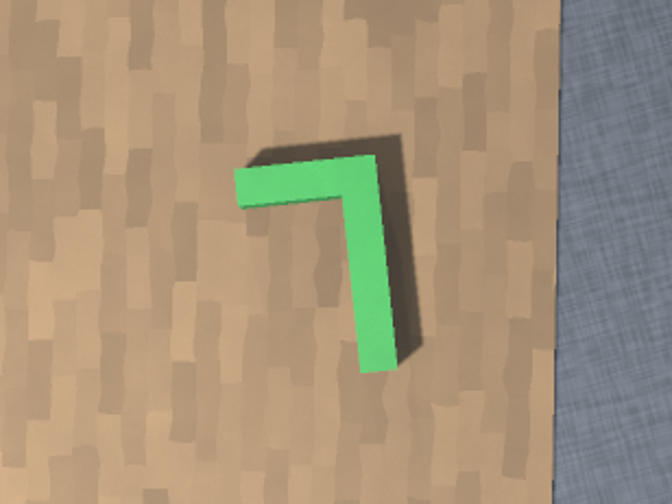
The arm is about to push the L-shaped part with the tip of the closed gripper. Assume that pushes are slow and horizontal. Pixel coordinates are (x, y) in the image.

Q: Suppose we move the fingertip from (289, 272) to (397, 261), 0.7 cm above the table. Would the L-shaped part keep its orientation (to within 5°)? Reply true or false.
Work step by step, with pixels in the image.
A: In the image, it goes mostly right.
The center of mass is at (342, 238).
The push's line passes below the center of mass.
Pushing right, below the center of mass, turns it counterclockwise.
Answer: false
